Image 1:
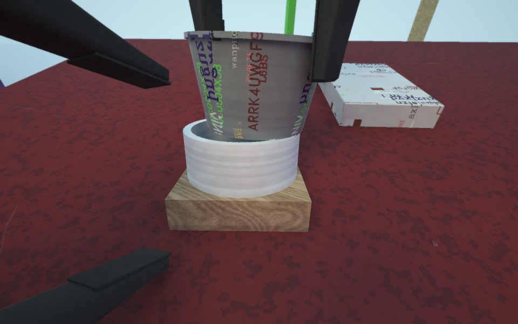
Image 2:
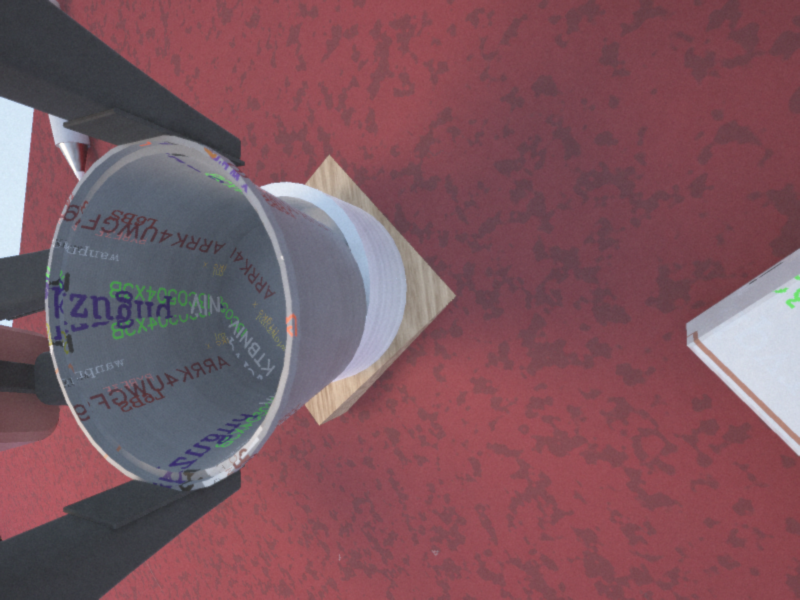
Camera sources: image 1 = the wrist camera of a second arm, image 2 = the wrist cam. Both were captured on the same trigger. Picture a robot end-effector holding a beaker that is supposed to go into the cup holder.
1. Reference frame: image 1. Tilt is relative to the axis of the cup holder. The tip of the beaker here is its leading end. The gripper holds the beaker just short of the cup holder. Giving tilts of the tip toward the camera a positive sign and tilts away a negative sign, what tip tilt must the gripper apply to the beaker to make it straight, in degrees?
+2°

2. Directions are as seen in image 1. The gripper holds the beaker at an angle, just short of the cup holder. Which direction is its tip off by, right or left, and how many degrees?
Left, 2 degrees

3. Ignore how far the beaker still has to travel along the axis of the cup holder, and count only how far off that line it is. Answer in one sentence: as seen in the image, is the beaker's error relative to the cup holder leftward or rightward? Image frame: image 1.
Its error is rightward.

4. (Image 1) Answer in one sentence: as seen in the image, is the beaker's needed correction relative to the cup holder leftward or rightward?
Its needed correction is leftward.
